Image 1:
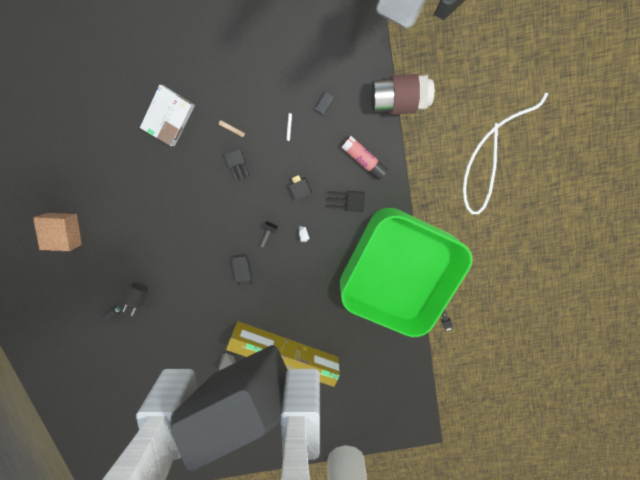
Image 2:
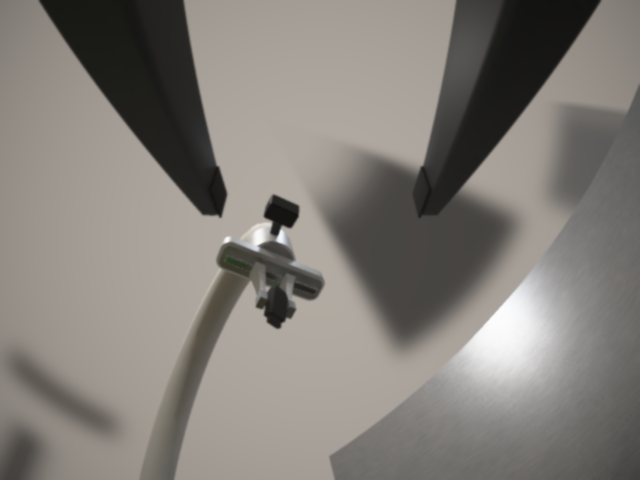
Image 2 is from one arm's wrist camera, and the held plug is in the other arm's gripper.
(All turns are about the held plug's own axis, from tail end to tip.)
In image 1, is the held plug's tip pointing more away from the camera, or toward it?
Away
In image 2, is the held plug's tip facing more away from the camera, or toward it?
Toward
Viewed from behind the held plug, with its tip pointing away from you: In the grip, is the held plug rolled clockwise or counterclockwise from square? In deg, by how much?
25.9° counterclockwise
